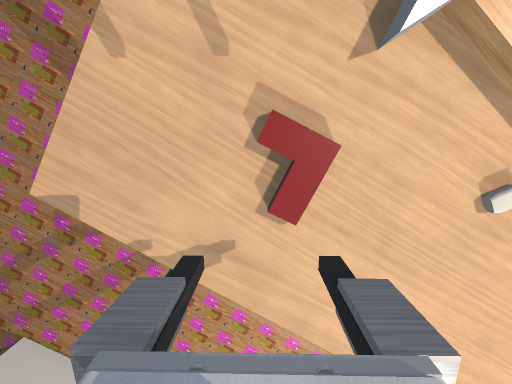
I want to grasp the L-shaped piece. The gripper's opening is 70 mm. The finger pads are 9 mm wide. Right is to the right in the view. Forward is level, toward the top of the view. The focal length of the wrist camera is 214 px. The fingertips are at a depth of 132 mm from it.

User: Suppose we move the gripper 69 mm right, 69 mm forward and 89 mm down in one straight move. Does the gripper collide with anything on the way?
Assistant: Yes
